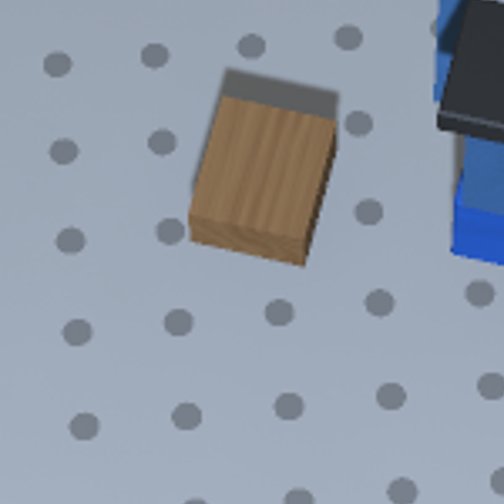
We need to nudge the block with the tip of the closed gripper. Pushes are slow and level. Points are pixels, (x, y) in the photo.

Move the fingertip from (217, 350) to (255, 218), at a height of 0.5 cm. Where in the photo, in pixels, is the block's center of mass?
(263, 181)

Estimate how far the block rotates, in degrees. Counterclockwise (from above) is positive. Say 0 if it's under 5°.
0
